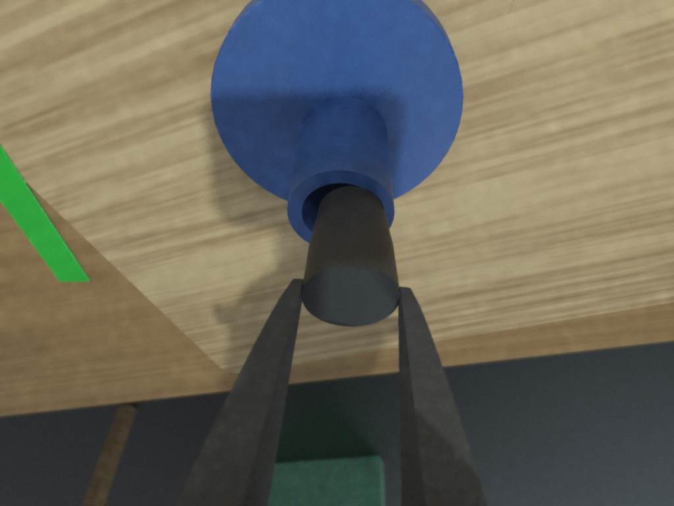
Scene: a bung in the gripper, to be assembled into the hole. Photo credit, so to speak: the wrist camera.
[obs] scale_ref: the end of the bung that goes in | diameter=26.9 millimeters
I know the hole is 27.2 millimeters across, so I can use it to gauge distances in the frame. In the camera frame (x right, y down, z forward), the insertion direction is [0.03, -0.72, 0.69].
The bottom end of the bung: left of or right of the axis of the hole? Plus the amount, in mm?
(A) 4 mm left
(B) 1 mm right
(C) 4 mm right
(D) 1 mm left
C

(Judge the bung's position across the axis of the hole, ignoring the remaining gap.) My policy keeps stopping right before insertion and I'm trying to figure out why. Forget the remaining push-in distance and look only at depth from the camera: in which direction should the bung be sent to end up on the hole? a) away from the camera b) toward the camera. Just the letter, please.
a

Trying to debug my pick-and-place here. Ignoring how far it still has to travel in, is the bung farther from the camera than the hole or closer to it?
Closer

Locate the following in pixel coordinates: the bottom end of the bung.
(351, 212)

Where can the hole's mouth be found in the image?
(340, 214)

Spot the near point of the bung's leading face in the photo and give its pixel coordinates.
(352, 186)

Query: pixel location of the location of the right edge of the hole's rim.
(379, 215)

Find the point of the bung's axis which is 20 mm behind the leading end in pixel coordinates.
(350, 254)

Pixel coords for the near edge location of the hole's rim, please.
(340, 182)

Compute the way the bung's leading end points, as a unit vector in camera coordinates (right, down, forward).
[0.03, -0.72, 0.69]

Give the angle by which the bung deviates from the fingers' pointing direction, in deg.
11 degrees

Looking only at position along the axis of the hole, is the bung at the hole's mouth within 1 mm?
yes

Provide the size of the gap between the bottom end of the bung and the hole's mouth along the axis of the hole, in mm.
0 mm

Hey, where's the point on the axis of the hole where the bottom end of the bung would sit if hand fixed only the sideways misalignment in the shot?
(340, 214)

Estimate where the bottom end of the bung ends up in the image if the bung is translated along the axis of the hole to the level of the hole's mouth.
(351, 211)
